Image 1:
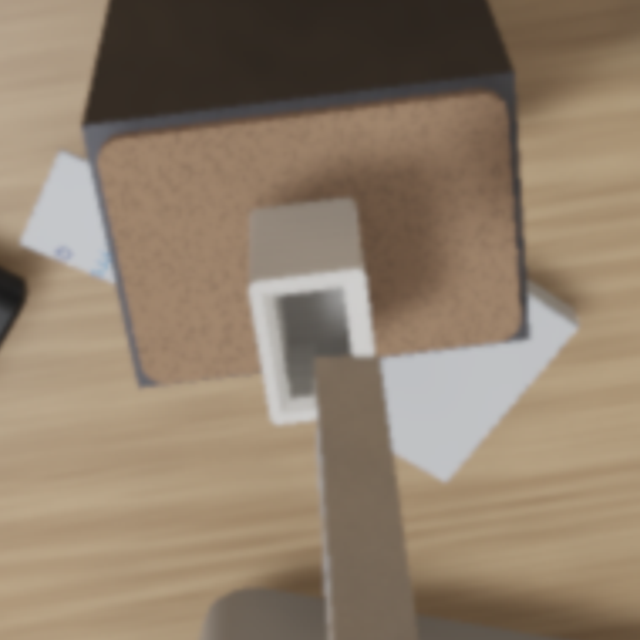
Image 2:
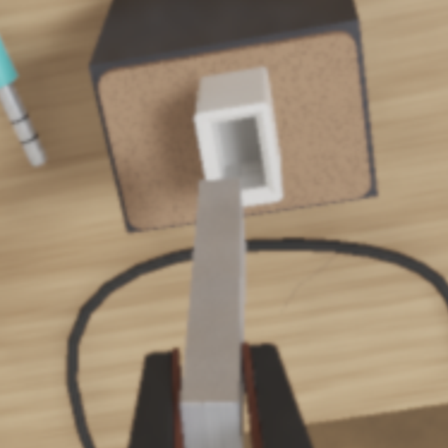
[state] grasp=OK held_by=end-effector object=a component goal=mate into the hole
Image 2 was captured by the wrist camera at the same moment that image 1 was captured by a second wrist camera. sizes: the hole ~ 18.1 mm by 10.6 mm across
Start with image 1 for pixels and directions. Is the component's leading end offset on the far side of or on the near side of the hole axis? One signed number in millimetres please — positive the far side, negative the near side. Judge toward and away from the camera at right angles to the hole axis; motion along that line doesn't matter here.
-3.1
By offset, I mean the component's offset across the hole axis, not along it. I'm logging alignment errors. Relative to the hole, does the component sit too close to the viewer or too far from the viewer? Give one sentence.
It sits too close to the viewer.
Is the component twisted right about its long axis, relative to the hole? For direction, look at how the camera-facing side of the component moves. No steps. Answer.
Yes
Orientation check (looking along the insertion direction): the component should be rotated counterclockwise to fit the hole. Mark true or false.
True
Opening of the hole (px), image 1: [316, 349]
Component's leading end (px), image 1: [348, 407]
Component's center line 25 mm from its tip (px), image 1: [357, 508]
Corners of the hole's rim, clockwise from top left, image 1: [273, 300], [344, 291], [358, 396], [289, 404]
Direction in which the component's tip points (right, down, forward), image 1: [-0.07, -0.58, 0.81]
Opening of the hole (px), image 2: [239, 158]
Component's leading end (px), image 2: [222, 213]
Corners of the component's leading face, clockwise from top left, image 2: [199, 179], [241, 177], [245, 245], [204, 247]
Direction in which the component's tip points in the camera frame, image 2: [0.06, -0.52, 0.85]
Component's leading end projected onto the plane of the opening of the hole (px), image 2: [224, 171]
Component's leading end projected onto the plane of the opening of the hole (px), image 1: [340, 329]
